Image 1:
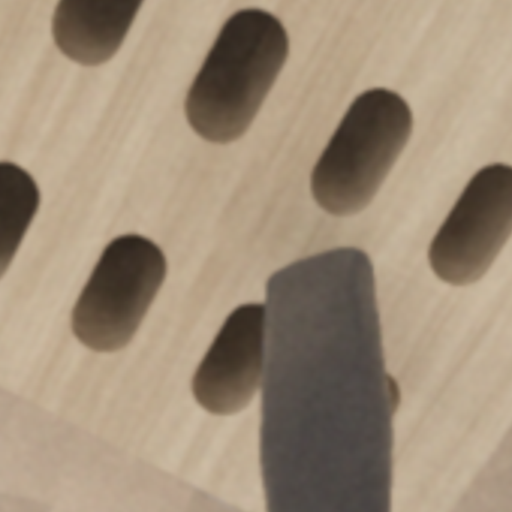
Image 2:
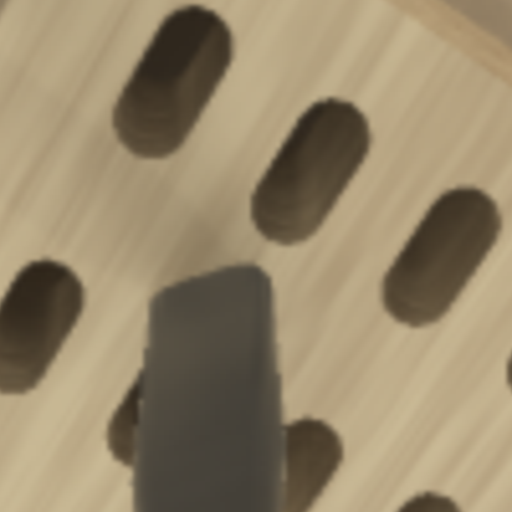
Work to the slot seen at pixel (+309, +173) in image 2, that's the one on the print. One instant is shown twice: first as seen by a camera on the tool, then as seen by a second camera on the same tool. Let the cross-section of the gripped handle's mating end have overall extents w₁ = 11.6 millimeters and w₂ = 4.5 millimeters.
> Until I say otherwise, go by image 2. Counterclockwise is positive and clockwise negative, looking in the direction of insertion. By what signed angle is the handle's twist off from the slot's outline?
-41°
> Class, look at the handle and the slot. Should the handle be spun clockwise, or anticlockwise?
anticlockwise
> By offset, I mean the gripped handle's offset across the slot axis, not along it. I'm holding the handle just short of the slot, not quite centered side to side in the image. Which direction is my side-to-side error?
Leftward.
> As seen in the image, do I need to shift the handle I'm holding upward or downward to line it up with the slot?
upward
